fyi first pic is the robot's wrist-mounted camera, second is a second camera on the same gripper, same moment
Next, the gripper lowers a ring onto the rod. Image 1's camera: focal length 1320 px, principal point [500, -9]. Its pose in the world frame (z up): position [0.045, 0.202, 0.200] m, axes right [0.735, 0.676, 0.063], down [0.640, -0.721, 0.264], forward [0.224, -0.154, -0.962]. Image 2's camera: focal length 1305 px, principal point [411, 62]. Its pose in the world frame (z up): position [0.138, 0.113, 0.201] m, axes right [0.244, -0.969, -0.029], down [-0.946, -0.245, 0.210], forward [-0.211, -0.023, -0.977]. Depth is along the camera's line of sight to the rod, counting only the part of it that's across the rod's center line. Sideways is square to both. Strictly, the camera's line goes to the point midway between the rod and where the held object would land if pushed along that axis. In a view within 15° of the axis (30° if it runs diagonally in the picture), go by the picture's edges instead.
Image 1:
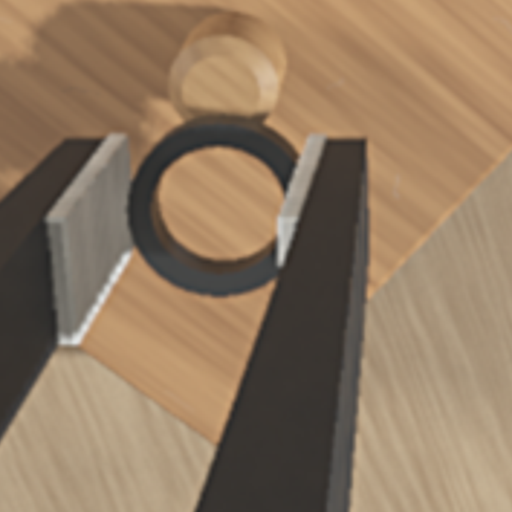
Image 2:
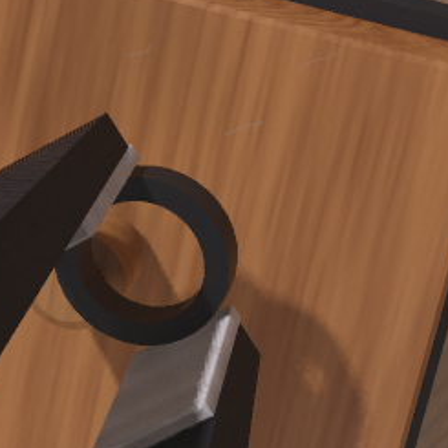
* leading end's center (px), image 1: [224, 198]
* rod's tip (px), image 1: [221, 92]
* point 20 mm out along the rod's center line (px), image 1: [195, 154]
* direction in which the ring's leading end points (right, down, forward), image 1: [-0.07, -0.17, 0.98]
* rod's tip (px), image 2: [68, 286]
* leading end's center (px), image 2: [152, 247]
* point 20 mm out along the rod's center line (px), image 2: [18, 353]
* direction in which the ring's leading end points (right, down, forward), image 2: [0.12, -0.25, 0.96]
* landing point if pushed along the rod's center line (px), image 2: [156, 241]
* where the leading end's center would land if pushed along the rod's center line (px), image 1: [226, 191]
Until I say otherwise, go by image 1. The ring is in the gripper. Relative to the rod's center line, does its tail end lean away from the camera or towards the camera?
towards
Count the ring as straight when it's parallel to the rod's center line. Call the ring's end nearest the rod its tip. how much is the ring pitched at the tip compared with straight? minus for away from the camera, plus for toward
-5°
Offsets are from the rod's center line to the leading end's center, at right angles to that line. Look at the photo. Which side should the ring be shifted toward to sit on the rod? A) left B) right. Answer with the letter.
A
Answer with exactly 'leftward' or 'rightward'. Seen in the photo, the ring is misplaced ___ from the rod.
rightward
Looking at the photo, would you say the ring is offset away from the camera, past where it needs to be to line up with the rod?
Yes
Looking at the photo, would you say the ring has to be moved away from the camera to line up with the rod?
No
